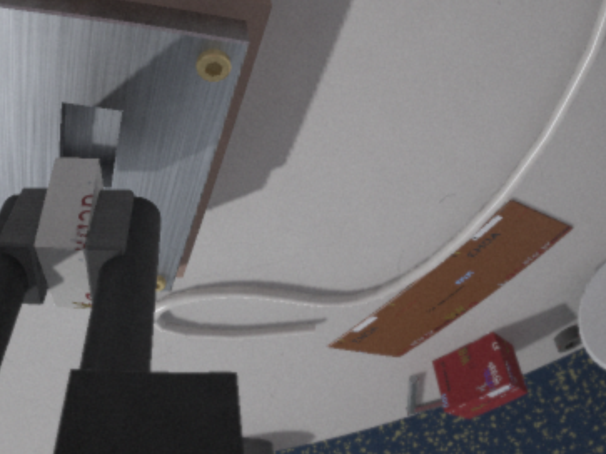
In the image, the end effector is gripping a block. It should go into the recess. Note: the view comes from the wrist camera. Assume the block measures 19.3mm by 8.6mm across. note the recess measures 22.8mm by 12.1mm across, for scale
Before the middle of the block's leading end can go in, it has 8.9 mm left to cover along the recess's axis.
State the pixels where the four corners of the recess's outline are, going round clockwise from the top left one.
[61, 102], [122, 111], [111, 188], [58, 180]

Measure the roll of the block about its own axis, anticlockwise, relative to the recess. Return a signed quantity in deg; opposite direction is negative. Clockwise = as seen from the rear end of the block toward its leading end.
11.0

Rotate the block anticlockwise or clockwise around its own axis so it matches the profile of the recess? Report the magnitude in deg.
clockwise, 11.0 degrees

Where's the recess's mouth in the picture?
[87, 148]

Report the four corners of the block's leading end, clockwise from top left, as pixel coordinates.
[55, 156], [99, 157], [109, 222], [70, 221]

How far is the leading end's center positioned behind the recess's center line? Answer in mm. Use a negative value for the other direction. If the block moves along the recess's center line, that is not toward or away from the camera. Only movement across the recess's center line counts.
3.7

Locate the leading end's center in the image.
[83, 191]

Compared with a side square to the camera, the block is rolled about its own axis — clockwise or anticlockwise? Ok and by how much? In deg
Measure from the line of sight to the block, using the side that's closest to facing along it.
anticlockwise, 14.6 degrees

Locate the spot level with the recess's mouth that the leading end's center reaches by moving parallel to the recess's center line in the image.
[89, 161]

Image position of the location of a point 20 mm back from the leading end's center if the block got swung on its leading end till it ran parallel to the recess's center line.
[69, 273]

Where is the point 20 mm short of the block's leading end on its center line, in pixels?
[69, 272]
